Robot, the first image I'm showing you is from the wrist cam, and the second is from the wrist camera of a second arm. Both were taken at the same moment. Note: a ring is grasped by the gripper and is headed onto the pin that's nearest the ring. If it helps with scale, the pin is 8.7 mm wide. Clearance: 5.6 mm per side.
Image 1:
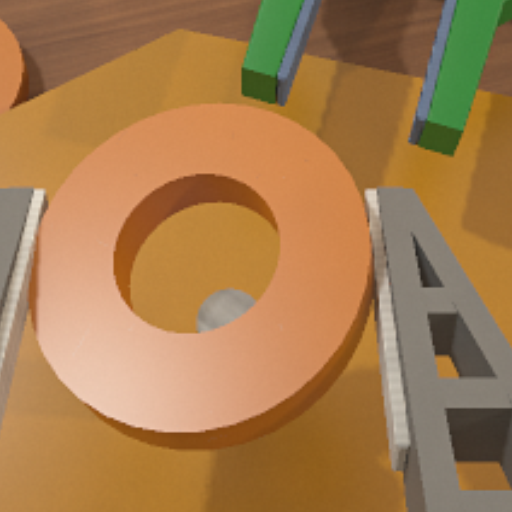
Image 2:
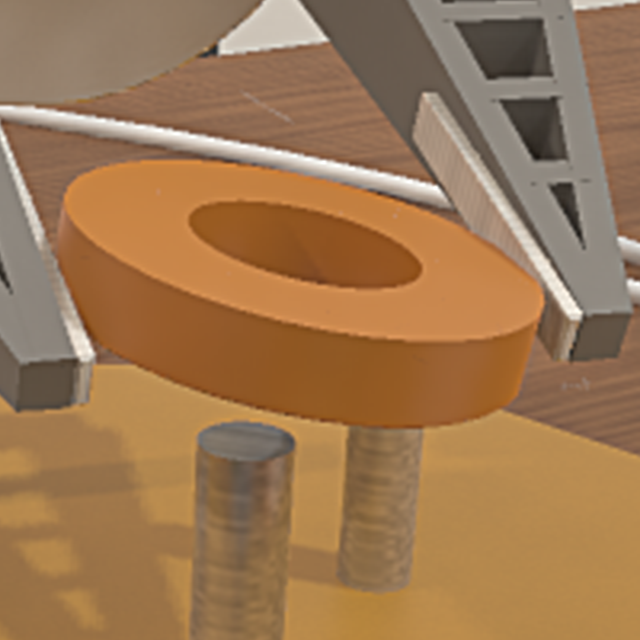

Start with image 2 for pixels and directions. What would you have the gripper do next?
Swing the ring's upper end 9 degrees left, pivoting on its bottom. Then slide it straight on.
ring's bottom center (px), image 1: (208, 275)
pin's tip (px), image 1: (229, 321)
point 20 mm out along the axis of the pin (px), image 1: (224, 263)
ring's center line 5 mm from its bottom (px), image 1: (200, 258)
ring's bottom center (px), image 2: (285, 326)
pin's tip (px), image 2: (246, 440)
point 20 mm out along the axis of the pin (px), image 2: (257, 219)
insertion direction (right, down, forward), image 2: [-0.03, 0.89, 0.45]
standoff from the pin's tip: 11.1 mm
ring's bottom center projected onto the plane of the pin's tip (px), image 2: (278, 446)
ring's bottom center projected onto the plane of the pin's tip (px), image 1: (212, 306)
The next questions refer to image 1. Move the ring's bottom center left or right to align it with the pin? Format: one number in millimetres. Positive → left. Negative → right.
-2.0
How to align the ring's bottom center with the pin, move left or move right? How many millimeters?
2.0 mm right
